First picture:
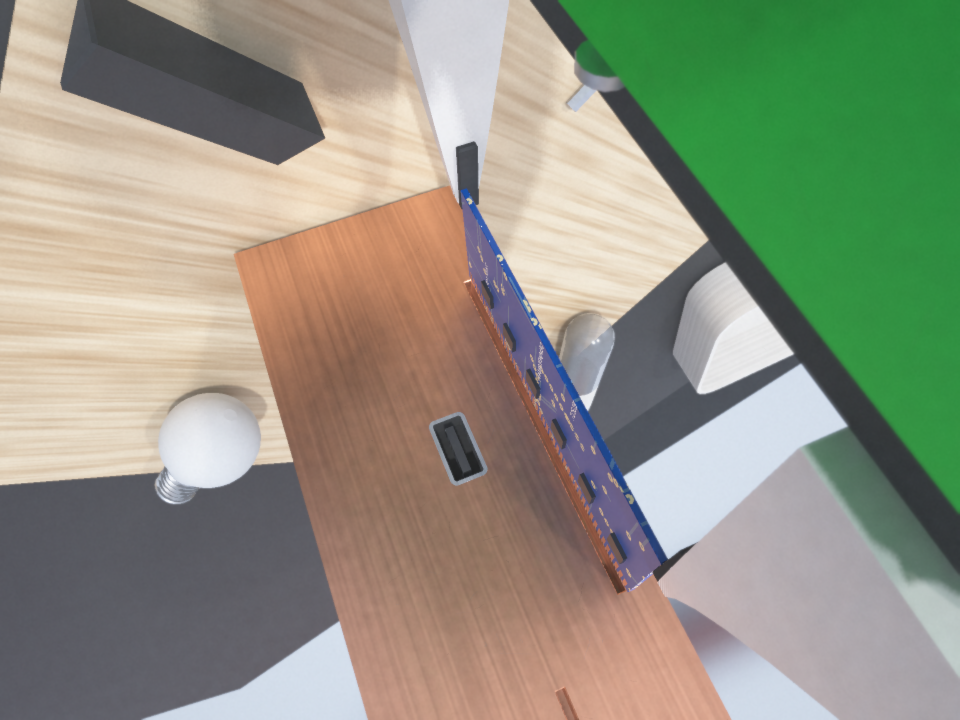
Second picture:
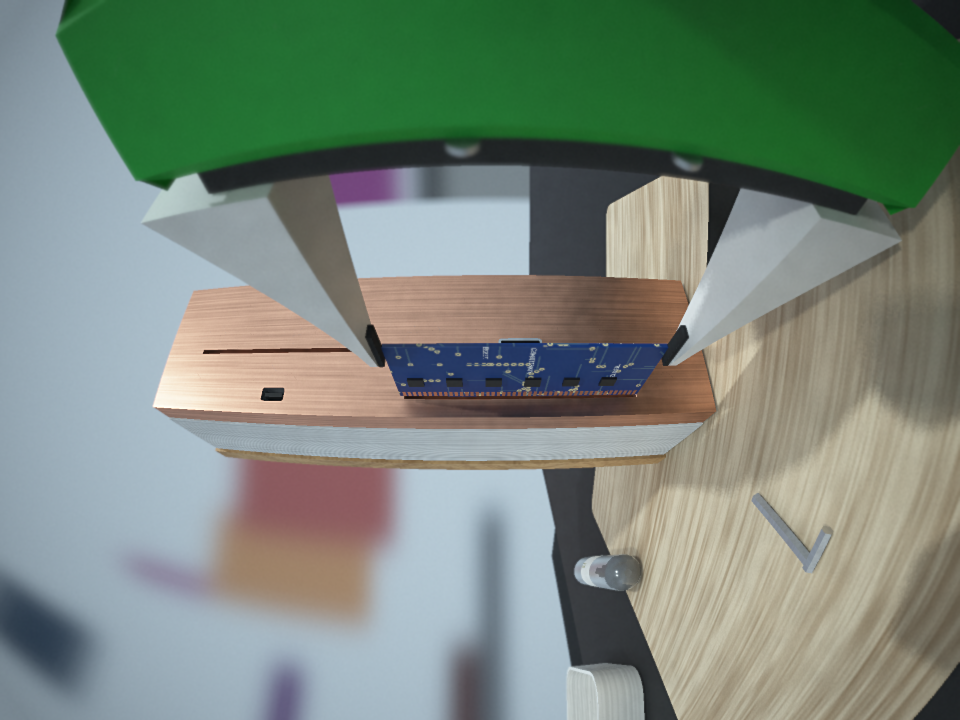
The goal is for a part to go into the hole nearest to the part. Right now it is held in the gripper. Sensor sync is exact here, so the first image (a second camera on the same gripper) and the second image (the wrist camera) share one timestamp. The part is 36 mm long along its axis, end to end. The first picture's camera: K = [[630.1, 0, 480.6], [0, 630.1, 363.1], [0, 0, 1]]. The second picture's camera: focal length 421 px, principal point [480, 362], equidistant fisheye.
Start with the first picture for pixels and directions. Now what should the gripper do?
Move the part 1 mm left. Then guide it straight in.
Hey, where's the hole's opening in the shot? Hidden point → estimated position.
[534, 417]
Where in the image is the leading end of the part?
[541, 413]
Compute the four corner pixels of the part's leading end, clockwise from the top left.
[472, 282], [477, 281], [628, 579], [622, 582]
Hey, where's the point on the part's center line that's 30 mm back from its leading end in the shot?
[547, 358]
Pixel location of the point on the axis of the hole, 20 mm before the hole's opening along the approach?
[540, 383]
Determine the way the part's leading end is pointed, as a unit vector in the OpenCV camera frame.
[0.04, 0.46, 0.89]
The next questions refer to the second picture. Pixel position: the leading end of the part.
[521, 394]
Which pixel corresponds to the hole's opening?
[523, 396]
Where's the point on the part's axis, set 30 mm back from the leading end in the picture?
[528, 354]
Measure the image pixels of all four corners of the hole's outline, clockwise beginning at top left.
[409, 393], [631, 392], [631, 396], [409, 398]
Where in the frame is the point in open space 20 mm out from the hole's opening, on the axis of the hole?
[527, 373]
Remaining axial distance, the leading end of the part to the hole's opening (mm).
4 mm
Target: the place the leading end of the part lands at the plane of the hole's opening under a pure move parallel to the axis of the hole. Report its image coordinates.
[520, 398]
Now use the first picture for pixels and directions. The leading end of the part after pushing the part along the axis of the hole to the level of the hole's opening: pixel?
[540, 419]
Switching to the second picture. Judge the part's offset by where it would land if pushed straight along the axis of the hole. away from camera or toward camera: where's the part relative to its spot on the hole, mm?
toward camera, 1 mm
